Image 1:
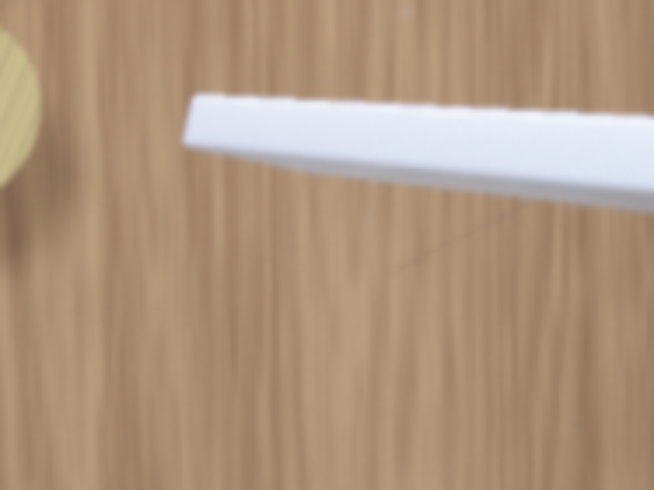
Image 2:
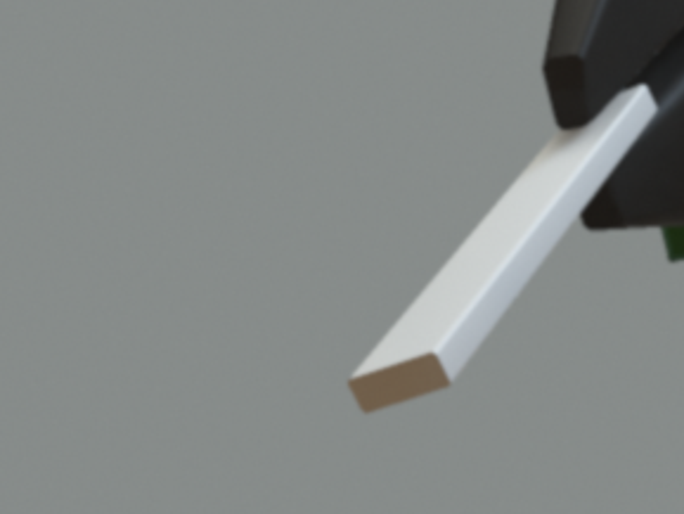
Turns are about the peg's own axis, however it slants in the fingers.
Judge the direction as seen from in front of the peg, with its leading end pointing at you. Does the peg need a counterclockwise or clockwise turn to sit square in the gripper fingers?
clockwise
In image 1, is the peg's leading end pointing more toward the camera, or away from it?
away
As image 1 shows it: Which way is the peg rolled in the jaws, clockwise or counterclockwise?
clockwise
